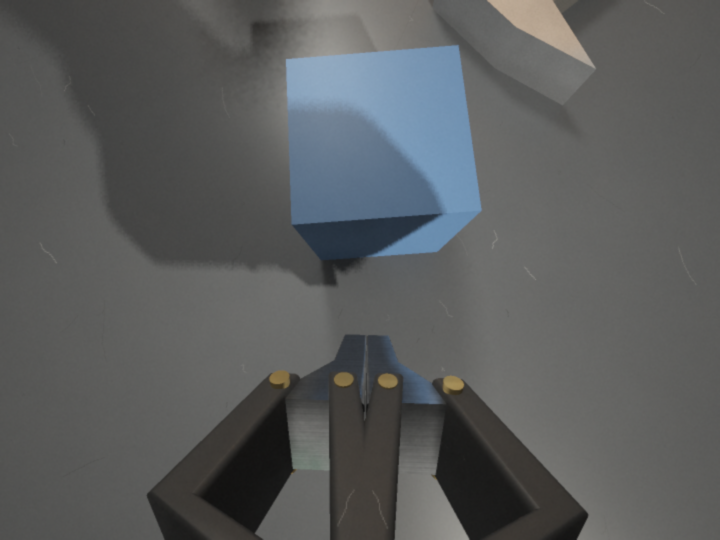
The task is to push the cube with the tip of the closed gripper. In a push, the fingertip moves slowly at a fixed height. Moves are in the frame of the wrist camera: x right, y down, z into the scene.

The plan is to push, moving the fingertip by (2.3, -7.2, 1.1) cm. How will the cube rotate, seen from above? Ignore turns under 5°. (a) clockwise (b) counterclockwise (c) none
b
